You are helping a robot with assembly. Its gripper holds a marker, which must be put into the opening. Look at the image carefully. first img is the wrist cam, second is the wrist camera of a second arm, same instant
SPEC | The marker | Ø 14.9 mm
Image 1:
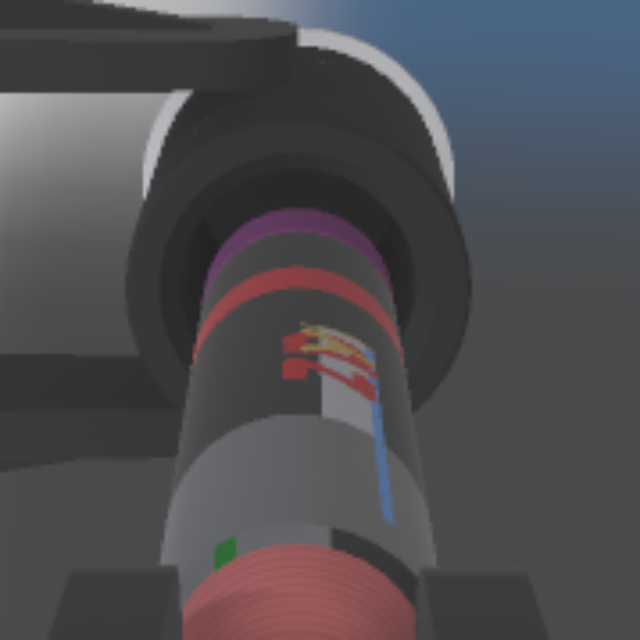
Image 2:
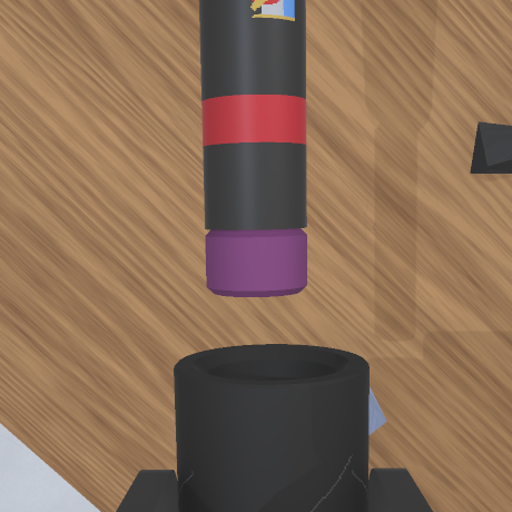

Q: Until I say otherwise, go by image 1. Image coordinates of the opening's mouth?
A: (298, 290)
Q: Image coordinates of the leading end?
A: (298, 297)
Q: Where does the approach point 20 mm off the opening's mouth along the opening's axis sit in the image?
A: (297, 353)
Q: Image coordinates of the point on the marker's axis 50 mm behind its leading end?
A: (298, 503)
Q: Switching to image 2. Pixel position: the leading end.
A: (256, 291)
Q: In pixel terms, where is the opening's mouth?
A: (271, 361)
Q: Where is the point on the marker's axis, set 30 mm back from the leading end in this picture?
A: (253, 81)
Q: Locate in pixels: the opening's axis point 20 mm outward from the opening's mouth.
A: (269, 228)
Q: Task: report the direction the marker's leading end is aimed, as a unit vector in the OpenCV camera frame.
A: [0.02, 0.99, 0.16]
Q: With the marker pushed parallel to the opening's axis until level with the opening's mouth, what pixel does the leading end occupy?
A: (257, 362)
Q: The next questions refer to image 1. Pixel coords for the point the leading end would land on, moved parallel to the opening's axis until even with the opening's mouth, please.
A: (298, 267)
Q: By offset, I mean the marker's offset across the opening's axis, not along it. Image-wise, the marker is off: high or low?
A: High
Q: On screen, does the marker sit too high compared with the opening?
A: Yes
